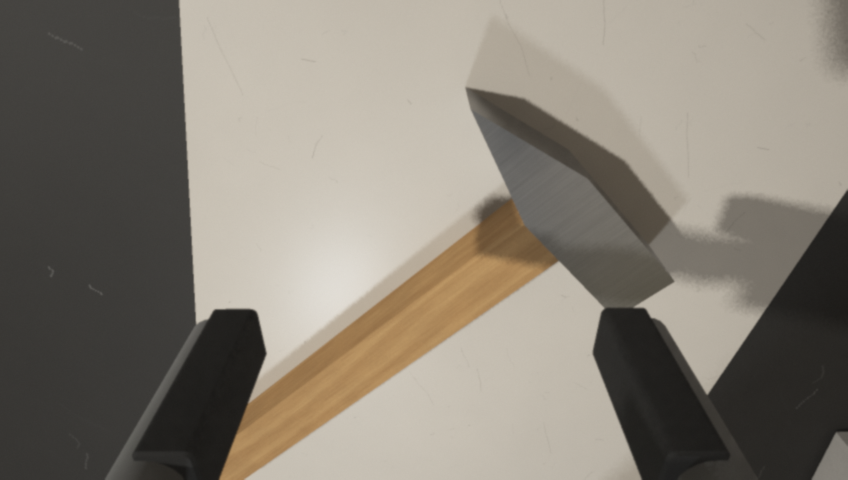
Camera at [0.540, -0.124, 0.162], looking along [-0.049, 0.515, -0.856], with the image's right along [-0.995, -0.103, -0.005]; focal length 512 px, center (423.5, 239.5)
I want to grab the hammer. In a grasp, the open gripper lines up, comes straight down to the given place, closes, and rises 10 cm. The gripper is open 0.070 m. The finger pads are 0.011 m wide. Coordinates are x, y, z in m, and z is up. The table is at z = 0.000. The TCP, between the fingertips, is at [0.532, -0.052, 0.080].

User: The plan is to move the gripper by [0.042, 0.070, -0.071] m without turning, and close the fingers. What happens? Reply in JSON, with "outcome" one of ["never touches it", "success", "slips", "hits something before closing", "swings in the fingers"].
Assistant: {"outcome": "hits something before closing"}

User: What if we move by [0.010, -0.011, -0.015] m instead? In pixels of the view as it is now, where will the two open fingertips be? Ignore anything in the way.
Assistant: [232, 246] and [546, 244]

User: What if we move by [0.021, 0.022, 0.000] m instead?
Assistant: [177, 397] and [480, 397]

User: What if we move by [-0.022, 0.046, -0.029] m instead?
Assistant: [369, 388] and [598, 388]
